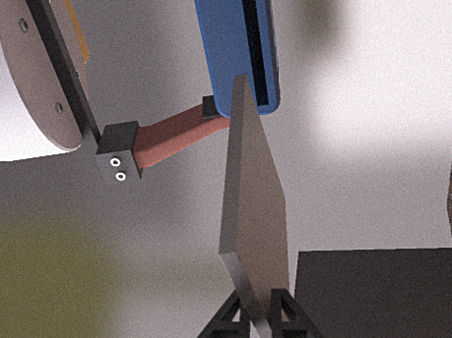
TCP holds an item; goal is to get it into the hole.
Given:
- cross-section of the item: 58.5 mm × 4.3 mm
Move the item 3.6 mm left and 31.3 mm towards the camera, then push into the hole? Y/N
No. Tilt the item's back end 3° towards the camera, pivoting on its leading end. Twist it 8° clockwise, as seen from its back end. Then make that move, and slide it straight in.
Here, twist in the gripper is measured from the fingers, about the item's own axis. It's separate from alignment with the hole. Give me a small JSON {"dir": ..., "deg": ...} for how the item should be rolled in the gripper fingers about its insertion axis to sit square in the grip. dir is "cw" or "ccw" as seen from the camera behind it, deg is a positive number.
{"dir": "cw", "deg": 16}
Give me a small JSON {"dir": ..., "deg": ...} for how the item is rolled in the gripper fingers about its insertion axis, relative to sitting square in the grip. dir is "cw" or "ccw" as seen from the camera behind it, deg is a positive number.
{"dir": "ccw", "deg": 16}
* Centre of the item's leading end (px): [262, 142]
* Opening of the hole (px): [253, 35]
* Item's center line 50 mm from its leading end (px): [261, 230]
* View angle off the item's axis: 34°
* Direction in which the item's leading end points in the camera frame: [0.00, -0.70, 0.71]
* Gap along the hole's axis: 26.8 mm
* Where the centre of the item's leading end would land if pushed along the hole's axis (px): [261, 109]
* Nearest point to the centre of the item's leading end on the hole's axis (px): [252, 64]
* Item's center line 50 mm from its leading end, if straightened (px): [262, 225]
